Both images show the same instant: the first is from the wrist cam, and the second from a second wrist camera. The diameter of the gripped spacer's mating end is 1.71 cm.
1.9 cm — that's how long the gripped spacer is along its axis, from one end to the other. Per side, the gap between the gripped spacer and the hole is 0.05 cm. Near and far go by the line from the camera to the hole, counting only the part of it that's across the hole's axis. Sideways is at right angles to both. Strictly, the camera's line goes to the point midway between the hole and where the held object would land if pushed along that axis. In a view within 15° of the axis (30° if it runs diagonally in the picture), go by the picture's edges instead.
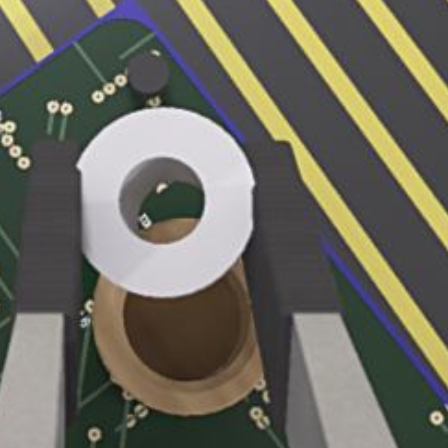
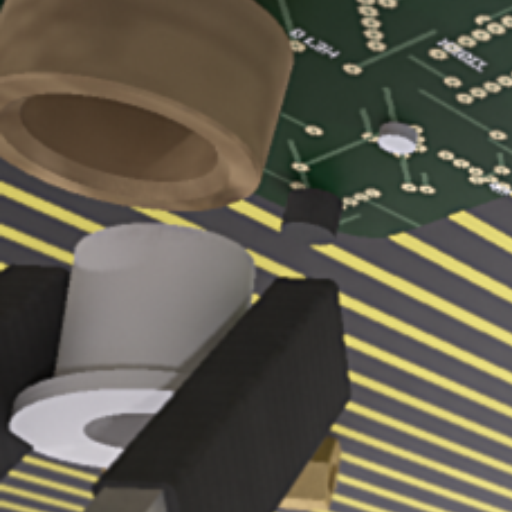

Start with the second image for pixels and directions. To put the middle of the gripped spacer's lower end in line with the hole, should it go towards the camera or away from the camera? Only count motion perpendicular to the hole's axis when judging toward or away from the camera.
Towards
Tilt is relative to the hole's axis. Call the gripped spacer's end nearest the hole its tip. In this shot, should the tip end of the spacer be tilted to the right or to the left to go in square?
It should be tilted to the right.
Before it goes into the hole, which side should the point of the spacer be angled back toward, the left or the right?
It should be angled back toward the right.
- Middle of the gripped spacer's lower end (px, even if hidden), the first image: x=176, y=219
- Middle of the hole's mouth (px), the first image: x=187, y=314
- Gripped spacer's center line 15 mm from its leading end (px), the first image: x=165, y=205
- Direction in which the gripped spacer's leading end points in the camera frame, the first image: [0.15, 0.29, 0.95]
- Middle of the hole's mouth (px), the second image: x=117, y=150
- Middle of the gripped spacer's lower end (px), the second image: x=167, y=261
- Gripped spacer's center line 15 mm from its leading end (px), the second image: x=150, y=391
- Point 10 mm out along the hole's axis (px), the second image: x=88, y=237
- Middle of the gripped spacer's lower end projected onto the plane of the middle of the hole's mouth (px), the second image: x=182, y=209
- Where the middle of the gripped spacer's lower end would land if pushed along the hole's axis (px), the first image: x=174, y=225
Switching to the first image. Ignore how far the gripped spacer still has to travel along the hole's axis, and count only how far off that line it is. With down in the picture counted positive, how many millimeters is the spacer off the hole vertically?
-12.4 mm
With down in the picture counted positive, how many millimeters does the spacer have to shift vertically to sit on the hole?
12.4 mm
